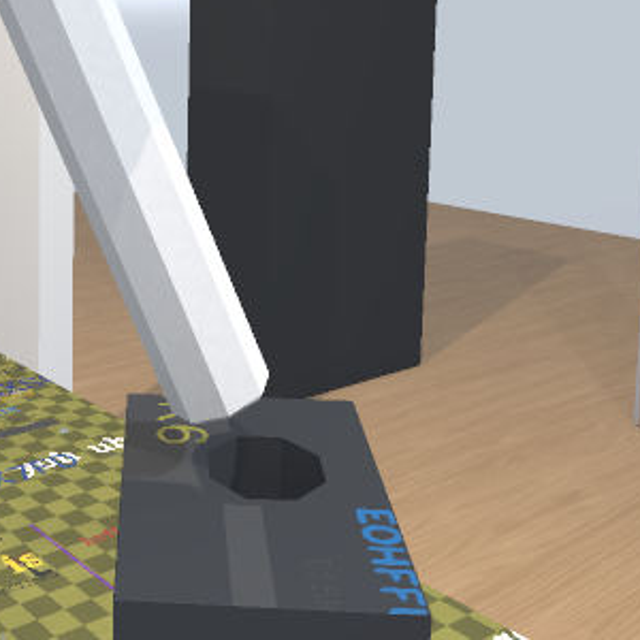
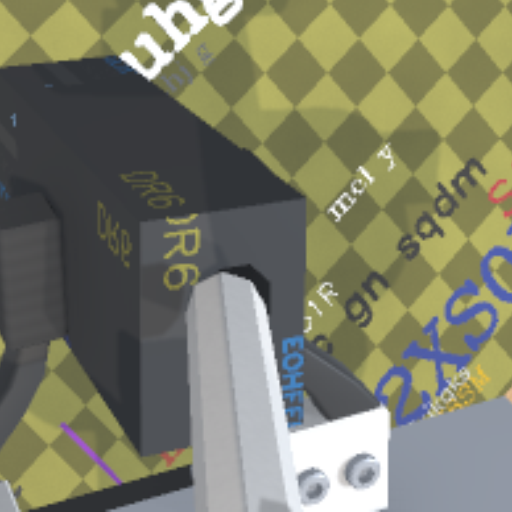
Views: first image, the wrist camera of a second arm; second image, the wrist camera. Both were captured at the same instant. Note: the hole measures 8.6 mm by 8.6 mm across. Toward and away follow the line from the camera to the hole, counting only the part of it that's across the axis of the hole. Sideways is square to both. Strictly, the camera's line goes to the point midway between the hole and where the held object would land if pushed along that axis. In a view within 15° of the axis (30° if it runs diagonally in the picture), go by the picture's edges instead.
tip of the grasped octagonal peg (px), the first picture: (222, 398)
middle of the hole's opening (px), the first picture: (264, 466)
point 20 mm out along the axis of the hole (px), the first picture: (274, 216)
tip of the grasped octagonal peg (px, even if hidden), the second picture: (225, 307)
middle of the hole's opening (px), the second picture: (234, 304)
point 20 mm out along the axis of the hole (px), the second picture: (330, 403)
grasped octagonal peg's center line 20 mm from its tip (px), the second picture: (237, 409)
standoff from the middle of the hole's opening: 4.4 mm
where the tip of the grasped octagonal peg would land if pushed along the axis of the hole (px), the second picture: (207, 289)
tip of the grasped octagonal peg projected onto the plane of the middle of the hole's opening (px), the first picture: (221, 448)
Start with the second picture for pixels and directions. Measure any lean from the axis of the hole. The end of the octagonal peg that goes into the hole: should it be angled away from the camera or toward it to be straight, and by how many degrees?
Toward the camera, 17.0°
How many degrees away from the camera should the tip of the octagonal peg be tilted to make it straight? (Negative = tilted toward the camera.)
-17.0°
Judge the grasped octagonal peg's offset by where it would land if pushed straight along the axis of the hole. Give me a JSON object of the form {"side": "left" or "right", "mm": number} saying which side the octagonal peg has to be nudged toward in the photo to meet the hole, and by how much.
{"side": "right", "mm": 0.9}
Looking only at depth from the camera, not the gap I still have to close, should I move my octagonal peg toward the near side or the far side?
Toward the far side.
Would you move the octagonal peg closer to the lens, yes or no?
No
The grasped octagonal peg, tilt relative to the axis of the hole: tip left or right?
right
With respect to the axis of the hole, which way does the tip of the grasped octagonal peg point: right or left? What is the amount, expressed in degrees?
15.5 deg right
